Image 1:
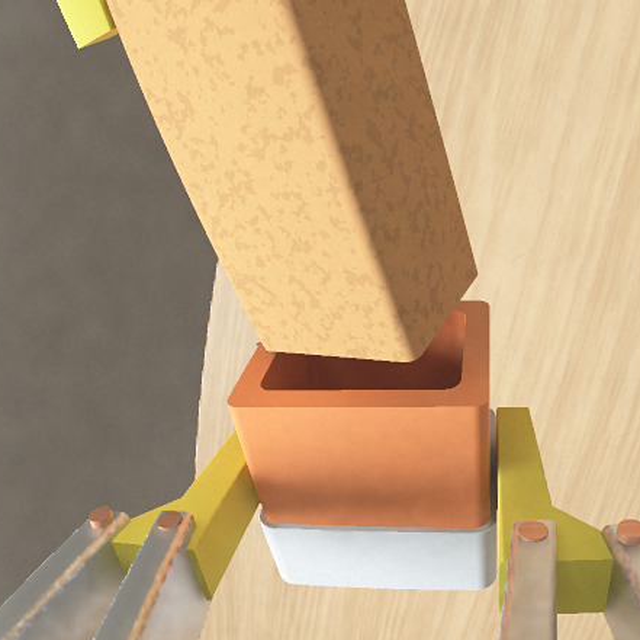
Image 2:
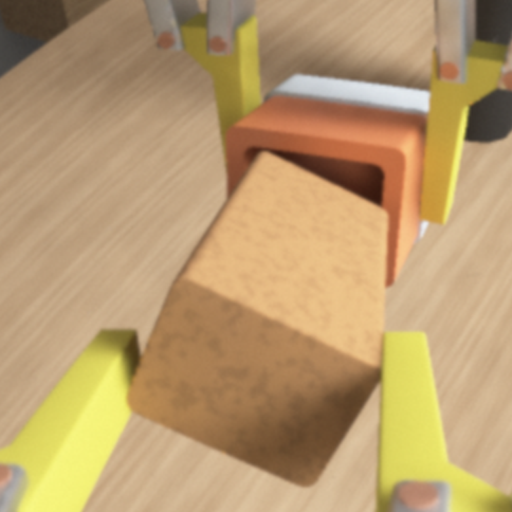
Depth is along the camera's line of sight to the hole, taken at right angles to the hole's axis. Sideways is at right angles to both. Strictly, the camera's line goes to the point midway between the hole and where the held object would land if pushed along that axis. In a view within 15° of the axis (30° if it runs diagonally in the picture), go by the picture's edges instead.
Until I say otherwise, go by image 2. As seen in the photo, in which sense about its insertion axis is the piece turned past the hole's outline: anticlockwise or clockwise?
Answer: clockwise
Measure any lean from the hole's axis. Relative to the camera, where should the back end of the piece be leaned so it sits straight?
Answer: Away from the camera
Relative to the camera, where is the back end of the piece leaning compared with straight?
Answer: Toward the camera
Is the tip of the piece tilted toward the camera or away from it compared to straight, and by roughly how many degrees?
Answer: Away from the camera, 11.7°
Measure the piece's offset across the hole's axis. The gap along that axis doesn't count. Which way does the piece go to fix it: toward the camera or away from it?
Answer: Toward the camera, 3 mm.
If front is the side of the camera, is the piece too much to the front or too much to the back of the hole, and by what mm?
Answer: Too much to the back, 3 mm.
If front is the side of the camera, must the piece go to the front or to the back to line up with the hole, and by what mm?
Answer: To the front, 3 mm.
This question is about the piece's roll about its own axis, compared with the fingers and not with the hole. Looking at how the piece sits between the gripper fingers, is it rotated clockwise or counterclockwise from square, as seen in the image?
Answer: Clockwise
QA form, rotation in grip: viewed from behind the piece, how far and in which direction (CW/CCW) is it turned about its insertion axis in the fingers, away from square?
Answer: 27.6° CW
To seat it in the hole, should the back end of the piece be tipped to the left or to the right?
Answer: left
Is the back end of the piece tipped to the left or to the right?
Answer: right
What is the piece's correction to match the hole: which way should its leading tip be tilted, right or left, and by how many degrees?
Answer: Right, 6.7 degrees
